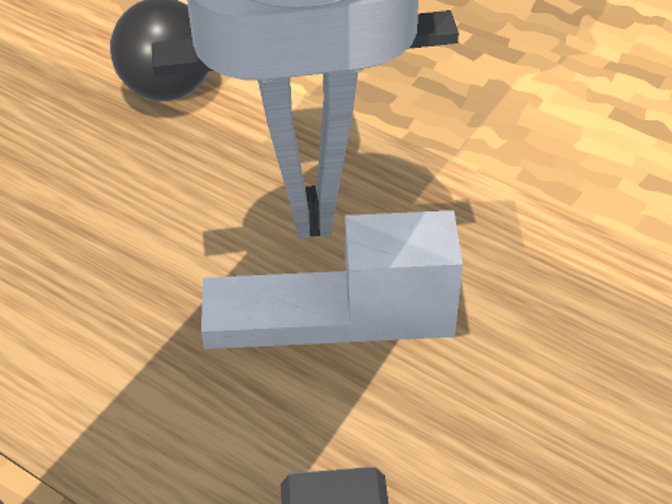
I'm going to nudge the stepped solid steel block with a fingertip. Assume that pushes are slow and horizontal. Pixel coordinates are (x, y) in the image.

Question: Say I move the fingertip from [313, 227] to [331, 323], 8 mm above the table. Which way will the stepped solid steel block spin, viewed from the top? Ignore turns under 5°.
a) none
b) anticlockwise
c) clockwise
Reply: b
